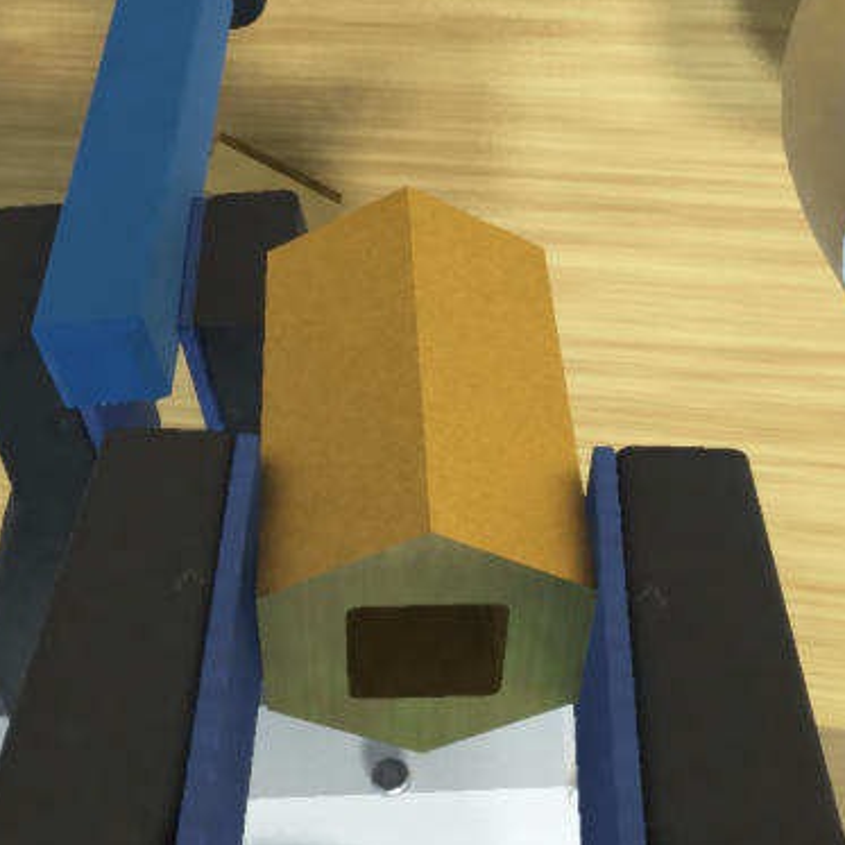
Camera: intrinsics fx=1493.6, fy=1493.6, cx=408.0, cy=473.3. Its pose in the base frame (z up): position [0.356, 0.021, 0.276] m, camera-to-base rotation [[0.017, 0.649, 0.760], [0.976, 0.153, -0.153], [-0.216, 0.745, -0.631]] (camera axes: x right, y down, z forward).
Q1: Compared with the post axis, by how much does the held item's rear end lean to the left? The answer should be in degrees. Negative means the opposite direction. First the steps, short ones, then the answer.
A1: Leading end at (405, 307)
30 mm back along its center line: (424, 624)
If it were straight, that would be at (401, 626)
The difference has a component of 22.2 px to the right
At about 15.67 px/mm, that's 22.2 / 15.67 = 1.4 mm
Its rear end leans asin(1.4 / 30) = 3° that way, so its leading end points to the left
Answer: -3
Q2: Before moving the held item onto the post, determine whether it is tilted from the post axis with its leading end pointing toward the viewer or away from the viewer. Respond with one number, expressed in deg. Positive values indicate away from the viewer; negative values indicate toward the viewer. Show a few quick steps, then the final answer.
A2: If it were straight, the held item would be seen about 42° from end-on
It's seen about 42° from end-on
Its rear end leans 42 - 42 = 0°
Answer: 0
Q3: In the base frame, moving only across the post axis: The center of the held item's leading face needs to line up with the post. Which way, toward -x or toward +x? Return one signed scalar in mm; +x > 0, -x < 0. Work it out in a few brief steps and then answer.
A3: Move to the right ≈ -23.3 mm, along [0.18, 0.96, -0.20]
Move away from the viewer ≈ 13.2 mm, along [0.98, -0.17, 0.06]
x: -23.3 × 0.18 + 13.2 × 0.98 = 8.7 mm
Answer: 8.7
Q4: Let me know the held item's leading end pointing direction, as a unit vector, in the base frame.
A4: [0.03, -0.26, -0.97]
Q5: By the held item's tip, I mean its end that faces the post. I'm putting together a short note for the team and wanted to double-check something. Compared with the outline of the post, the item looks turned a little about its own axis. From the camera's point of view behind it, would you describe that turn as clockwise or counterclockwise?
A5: Clockwise
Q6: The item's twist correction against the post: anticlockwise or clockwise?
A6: The twist correction is anticlockwise.
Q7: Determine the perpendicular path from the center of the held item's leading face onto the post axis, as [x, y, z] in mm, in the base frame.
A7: [8.8, -24.6, 5.4]
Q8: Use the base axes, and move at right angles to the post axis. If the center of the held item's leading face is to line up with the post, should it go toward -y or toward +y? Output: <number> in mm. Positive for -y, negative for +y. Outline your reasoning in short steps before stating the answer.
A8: Move to the right ≈ -23.3 mm, along [0.18, 0.96, -0.20]
Move away from the viewer ≈ 13.2 mm, along [0.98, -0.17, 0.06]
y: -23.3 × 0.96 + 13.2 × -0.17 = -24.6 mm
Answer: 24.6
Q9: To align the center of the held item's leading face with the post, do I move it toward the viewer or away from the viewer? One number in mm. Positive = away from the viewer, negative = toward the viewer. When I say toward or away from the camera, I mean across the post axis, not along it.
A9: 13.2
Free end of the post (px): (100, 374)
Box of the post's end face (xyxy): [39, 335, 159, 412]
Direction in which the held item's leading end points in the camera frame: [-0.04, -0.74, 0.67]
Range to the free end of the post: 12.6 cm
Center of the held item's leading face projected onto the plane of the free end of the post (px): (405, 291)
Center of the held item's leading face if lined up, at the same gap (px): (97, 391)
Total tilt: 3°
